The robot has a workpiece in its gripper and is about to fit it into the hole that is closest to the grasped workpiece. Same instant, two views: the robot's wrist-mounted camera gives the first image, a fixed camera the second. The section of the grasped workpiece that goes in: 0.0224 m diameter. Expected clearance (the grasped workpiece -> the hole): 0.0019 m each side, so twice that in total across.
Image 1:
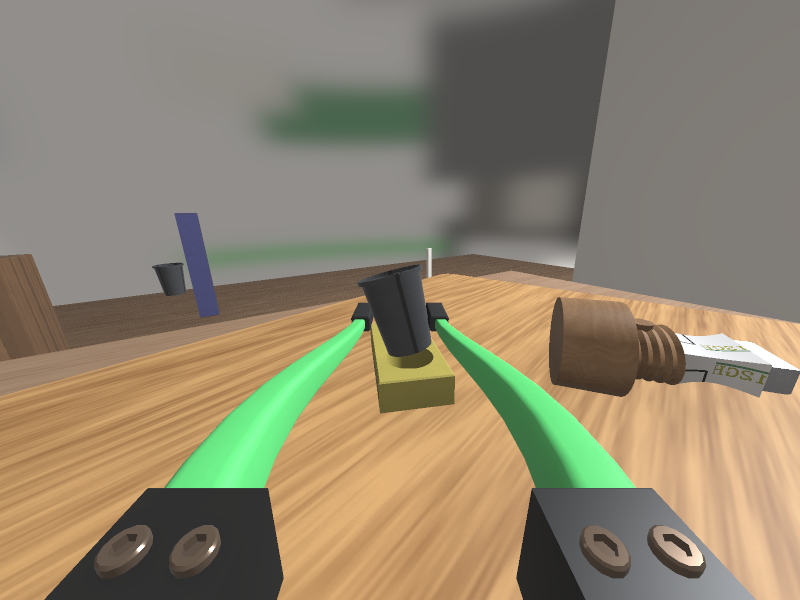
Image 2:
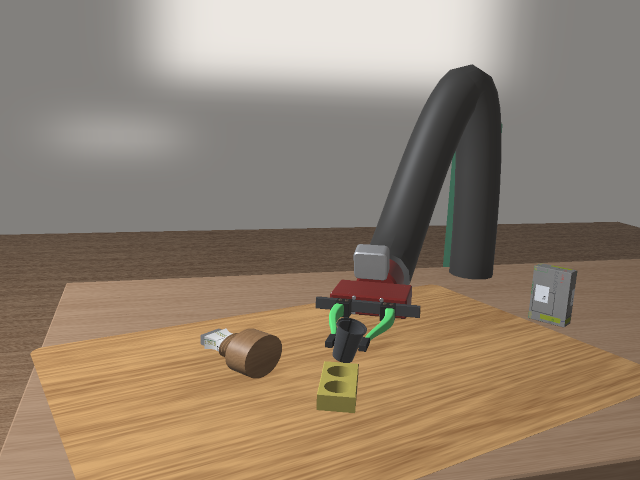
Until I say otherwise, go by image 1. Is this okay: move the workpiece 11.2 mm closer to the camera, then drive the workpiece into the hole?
Not yet. That move goes the wrong way. Tilt the workpiece's upper end 14° right and 6° closer to the camera, pivoting on its tip. Move the workpiece 11.2 mm farther from the camera. Then slide it straight in.
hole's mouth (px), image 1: [409, 356]
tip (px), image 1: [409, 346]
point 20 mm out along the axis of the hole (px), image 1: [408, 322]
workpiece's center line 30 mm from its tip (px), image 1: [393, 289]
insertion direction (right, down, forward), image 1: [0.03, 0.96, 0.29]
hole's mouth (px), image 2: [339, 371]
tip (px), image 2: [342, 356]
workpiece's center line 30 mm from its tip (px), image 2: [350, 332]
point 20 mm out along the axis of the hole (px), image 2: [340, 353]
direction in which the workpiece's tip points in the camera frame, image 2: [-0.24, 0.90, 0.37]
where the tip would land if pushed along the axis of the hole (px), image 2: [342, 366]
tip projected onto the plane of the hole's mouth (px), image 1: [410, 366]
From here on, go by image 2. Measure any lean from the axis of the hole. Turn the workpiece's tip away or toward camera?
toward
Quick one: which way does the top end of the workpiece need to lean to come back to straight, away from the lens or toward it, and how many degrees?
Away from the lens, 9°
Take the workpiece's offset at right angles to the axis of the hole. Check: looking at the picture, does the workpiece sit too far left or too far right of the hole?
Too far right
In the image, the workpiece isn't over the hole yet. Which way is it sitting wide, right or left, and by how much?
Right, 2.1 mm
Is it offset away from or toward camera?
Away
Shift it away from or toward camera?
Toward
